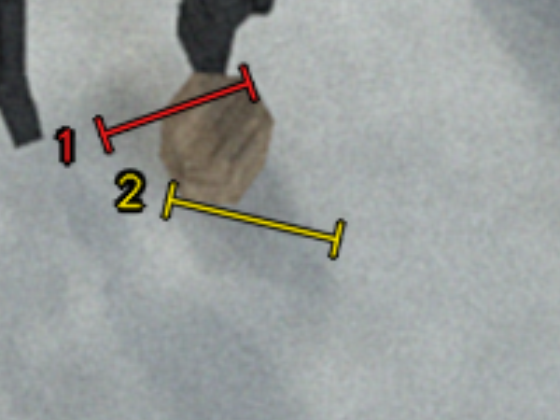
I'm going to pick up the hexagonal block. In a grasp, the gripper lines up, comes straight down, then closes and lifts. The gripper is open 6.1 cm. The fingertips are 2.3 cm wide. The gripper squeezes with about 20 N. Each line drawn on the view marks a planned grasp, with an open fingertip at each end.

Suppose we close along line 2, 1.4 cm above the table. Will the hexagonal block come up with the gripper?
No.
